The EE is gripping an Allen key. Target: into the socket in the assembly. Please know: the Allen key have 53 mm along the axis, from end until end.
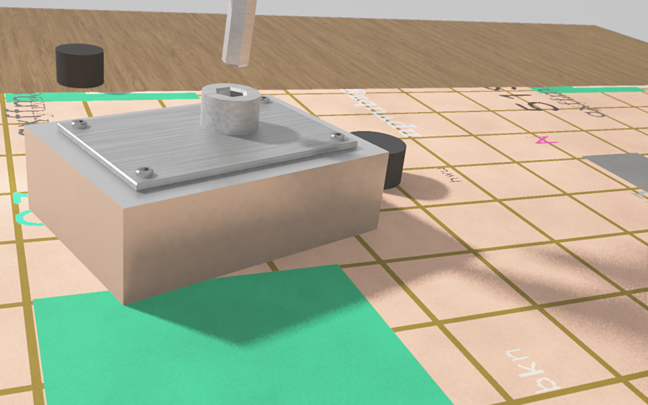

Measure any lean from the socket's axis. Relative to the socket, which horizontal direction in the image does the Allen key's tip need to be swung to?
Right

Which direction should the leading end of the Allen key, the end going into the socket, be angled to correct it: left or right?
right

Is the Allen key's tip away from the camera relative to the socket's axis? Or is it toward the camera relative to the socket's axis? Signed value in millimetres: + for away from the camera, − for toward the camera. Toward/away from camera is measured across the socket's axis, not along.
-0.9

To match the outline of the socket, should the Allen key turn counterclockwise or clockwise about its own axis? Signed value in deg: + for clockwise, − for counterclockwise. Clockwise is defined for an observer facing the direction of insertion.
+12.7
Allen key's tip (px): [234, 63]
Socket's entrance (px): [231, 91]
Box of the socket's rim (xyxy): [218, 87, 244, 95]
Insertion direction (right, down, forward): [-0.11, 0.90, 0.41]
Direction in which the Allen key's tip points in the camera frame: [-0.17, 0.91, 0.37]
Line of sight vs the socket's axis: 73.3°
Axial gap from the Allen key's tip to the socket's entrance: 10.6 mm
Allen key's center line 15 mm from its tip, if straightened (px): [237, 21]
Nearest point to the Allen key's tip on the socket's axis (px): [233, 63]
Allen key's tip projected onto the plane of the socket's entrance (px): [232, 92]
